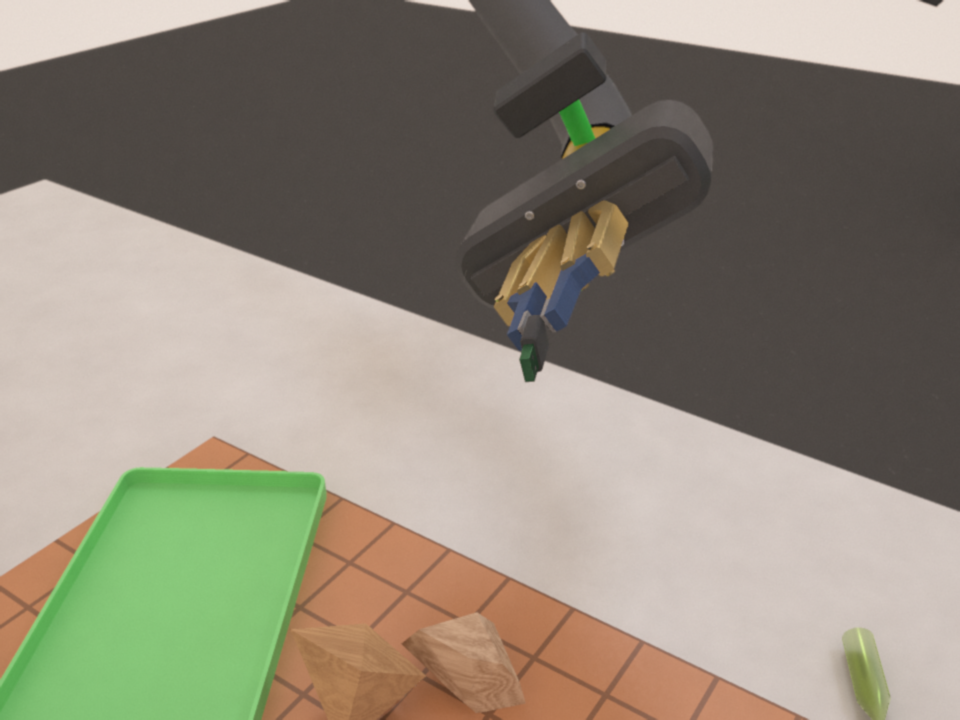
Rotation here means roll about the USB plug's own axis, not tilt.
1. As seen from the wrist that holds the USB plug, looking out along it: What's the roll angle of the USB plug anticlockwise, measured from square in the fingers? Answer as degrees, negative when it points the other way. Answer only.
23

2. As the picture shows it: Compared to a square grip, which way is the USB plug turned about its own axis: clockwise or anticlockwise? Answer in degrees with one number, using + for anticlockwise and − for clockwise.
-23

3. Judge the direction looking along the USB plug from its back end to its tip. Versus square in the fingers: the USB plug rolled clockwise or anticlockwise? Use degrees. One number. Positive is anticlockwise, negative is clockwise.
23
